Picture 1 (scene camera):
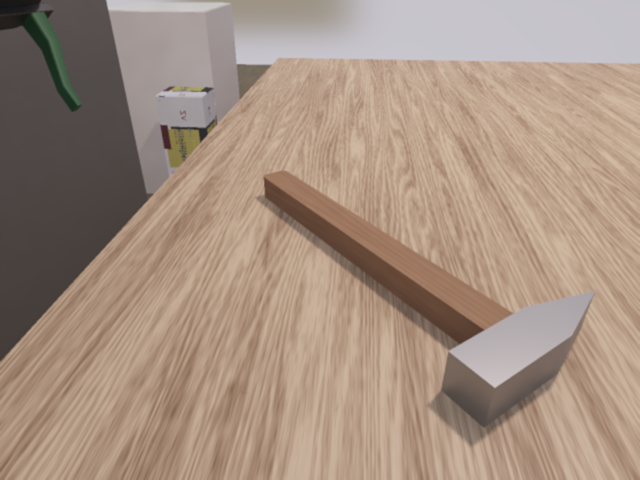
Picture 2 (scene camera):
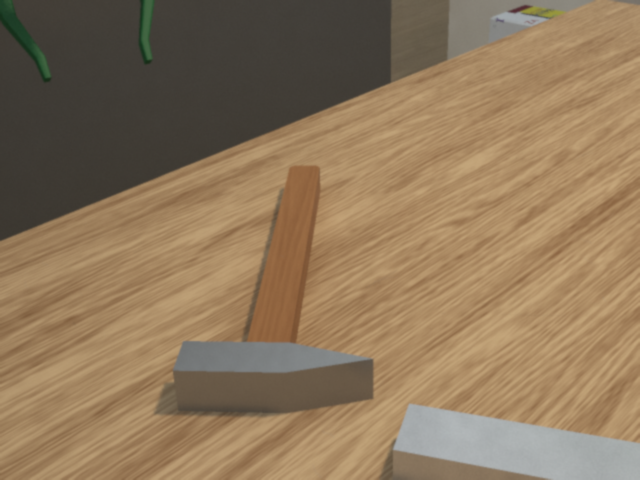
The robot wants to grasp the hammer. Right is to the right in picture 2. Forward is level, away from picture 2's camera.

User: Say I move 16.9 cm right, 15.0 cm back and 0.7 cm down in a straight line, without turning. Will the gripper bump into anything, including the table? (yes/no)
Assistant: no
